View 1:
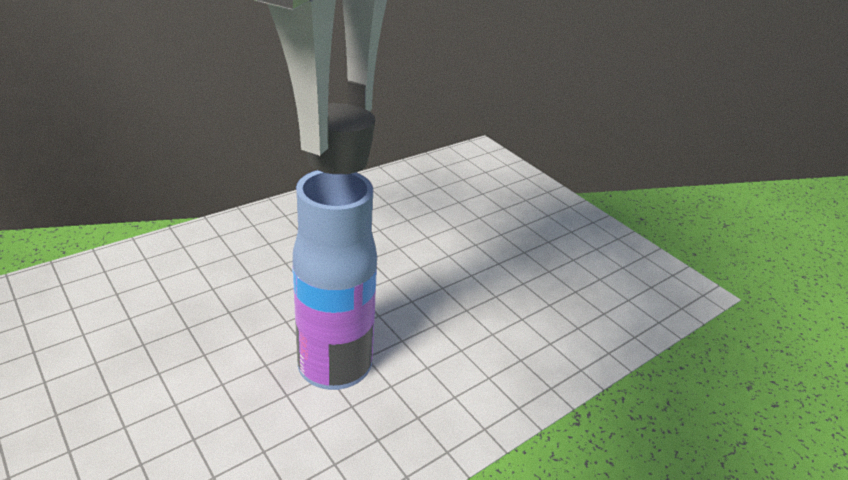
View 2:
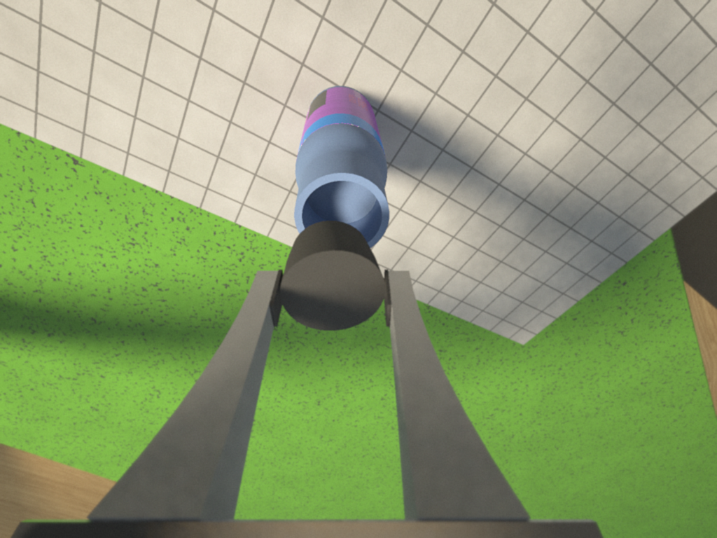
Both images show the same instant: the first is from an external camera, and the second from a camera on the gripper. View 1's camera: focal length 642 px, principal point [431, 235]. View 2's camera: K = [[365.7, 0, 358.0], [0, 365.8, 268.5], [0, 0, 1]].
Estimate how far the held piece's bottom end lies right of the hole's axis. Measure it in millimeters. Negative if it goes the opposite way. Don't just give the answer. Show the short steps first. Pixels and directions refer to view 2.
Leading end at [330, 253], hole at [342, 218]
Gap along the axis ≈ 19.2 mm
Pushed straight in, it lands at [331, 226]
Its miss has a component of 10.8 px left
Scale that way ≈ 2.45 px/mm
Offset = 10.8 / 2.45 = 4.4 mm
So: -4.4

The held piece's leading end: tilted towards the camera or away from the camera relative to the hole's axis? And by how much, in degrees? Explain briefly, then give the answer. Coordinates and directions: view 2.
If it were straight, the held piece would be seen about 36° from end-on
It's seen about 35° from end-on
Its back end leans 36 - 35 = 1° towards the camera, so its leading end points away from the camera
So: away, 1°

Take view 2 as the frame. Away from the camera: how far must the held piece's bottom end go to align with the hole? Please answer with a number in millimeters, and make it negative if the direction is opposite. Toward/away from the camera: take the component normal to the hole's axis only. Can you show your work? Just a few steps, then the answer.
View 2: leading end at [330, 253], hole at [342, 218]
View 1: leading end at [337, 161], hole at [335, 188]
Let g be the gap along the axis, d the offset away from view 2's camera, and s the offset to the right in view 2
s ≈ -4.4 mm
In view 2 it looks 13.1 mm out along the axis: 0.5 g + 0.86 d + 0.03 s = 13.1
In view 1 it looks 13.0 mm out along the axis: 0.84 g - 0.29 d + 0.45 s = 13.0
Solving: g = 19.3 mm, d = 4.2 mm
So: -4.2

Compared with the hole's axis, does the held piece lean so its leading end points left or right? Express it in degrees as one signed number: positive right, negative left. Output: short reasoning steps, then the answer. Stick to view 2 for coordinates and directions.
Leading end at [330, 253]
20 mm back along its center line: [333, 288]
If it were straight, that would be at [329, 289]
The difference has a component of 3.8 px right
At about 3.06 px/mm, that's 3.8 / 3.06 = 1.2 mm
Its back end leans asin(1.2 / 20) = 3° that way, so its leading end points left
So: -3

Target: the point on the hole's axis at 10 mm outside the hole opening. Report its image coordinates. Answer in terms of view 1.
[335, 171]

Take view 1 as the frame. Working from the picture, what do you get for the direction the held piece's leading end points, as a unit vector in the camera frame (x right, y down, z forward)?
[-0.10, 0.84, 0.53]

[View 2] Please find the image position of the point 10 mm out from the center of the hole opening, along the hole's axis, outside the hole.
[342, 231]

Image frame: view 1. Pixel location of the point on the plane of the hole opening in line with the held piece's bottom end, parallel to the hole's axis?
[337, 194]
